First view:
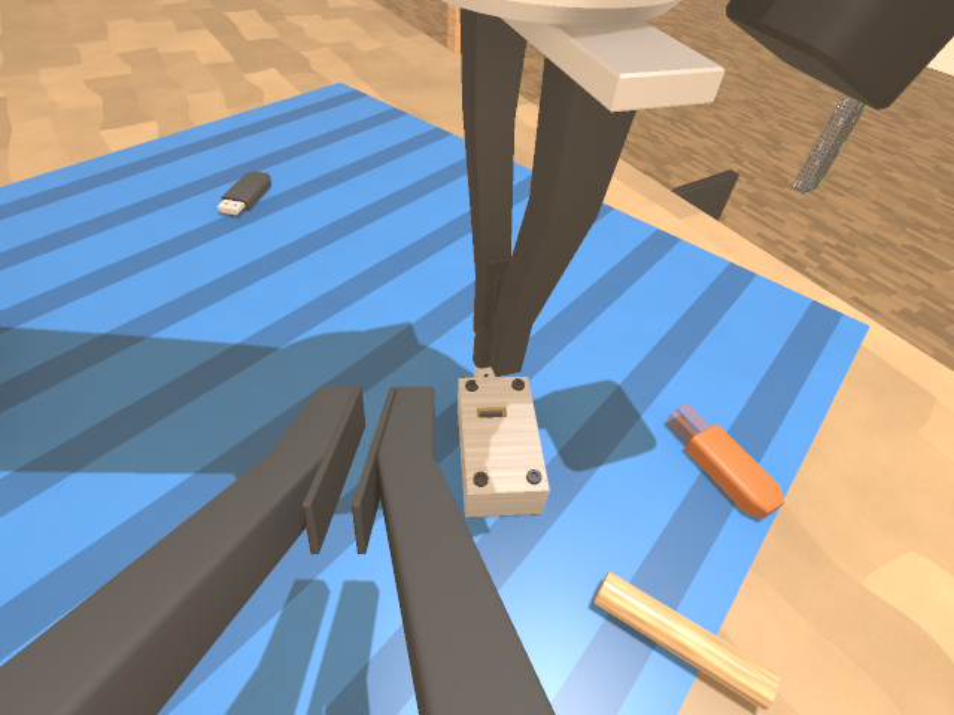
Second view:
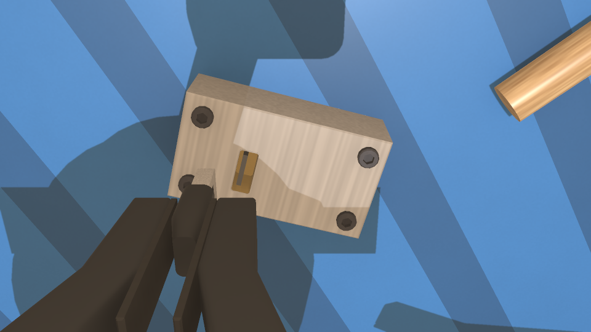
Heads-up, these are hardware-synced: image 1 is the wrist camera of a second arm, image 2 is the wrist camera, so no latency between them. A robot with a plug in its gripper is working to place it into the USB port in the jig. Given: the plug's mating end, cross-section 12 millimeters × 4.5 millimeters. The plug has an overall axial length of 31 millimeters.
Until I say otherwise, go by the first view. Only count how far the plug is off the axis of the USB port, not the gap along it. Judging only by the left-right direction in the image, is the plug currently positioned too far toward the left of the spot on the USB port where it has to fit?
Yes

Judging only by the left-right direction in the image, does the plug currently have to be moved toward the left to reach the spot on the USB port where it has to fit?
No

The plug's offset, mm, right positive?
-2.9 mm

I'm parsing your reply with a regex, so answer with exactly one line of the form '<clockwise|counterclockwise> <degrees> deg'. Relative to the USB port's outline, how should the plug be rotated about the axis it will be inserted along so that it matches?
clockwise 14.7 deg

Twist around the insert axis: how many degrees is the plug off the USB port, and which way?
14.7°, counterclockwise

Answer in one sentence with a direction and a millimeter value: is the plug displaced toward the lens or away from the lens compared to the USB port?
It is displaced 8.0 mm away from the lens.
